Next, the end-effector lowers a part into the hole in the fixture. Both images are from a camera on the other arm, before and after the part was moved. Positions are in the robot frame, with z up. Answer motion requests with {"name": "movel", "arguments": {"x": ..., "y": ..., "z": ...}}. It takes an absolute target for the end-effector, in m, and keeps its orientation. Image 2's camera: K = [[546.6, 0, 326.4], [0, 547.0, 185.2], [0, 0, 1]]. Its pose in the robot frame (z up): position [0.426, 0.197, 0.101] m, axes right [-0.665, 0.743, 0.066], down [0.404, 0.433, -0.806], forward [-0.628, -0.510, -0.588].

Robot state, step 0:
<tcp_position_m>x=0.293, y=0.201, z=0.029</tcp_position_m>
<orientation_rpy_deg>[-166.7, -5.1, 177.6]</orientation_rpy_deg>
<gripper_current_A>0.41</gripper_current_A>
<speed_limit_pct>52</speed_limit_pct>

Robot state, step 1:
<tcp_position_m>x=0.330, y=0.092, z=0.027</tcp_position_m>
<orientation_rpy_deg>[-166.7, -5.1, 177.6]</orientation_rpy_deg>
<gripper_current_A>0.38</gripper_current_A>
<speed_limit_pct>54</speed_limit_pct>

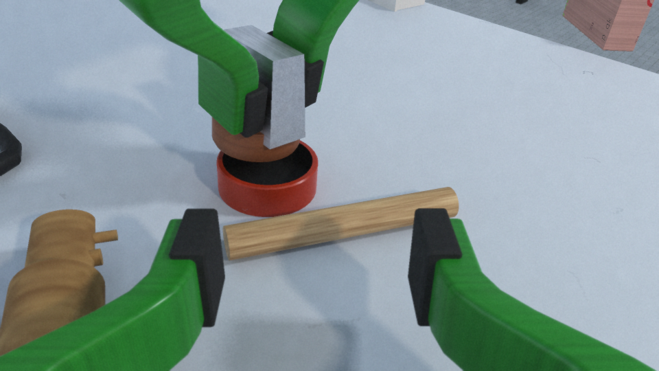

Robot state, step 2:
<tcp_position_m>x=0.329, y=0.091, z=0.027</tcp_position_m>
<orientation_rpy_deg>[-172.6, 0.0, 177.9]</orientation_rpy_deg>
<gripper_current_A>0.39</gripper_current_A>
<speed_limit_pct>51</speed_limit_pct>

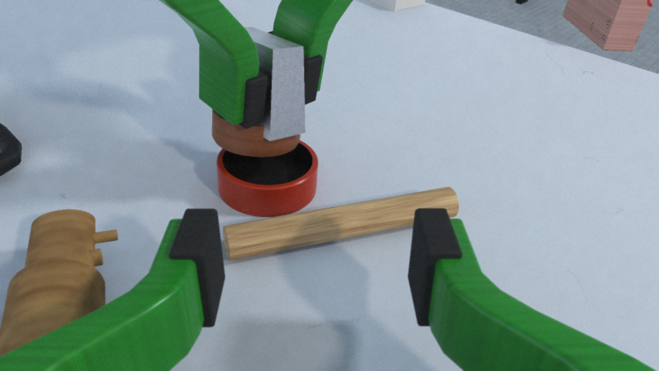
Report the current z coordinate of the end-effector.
0.027 m

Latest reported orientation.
[-172.6, 0.0, 177.9]

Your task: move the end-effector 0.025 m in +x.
{"name": "movel", "arguments": {"x": 0.354, "y": 0.091, "z": 0.027}}

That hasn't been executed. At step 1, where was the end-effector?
x=0.330, y=0.092, z=0.027
